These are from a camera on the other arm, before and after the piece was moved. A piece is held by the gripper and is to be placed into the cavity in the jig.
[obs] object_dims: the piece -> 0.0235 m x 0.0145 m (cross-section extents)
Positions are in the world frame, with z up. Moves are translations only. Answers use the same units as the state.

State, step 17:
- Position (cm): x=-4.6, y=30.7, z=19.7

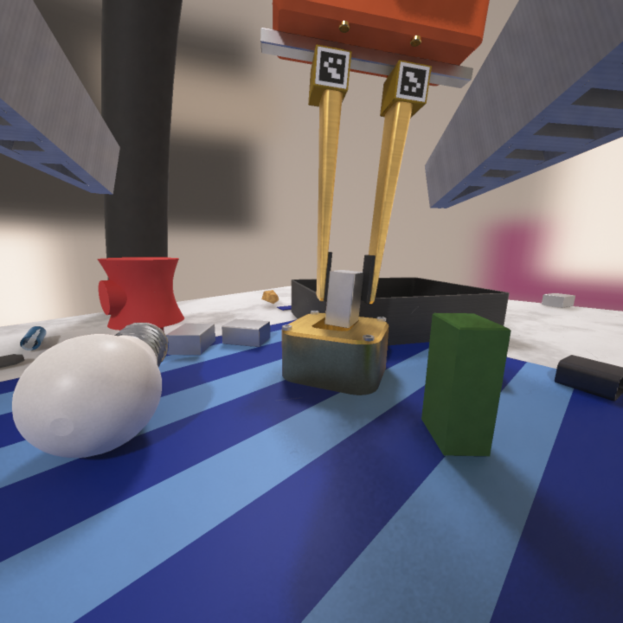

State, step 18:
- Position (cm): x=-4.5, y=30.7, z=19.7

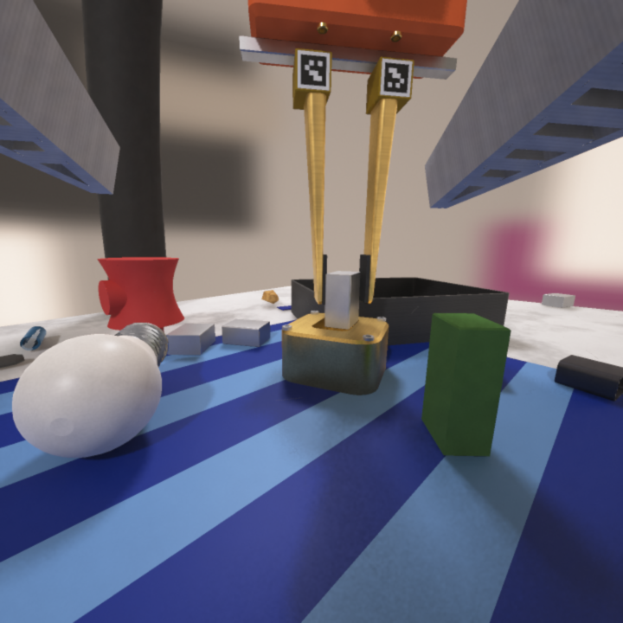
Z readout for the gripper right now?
19.7 cm
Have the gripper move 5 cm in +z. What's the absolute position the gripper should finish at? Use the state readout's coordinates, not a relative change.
x=-4.5, y=30.7, z=24.7
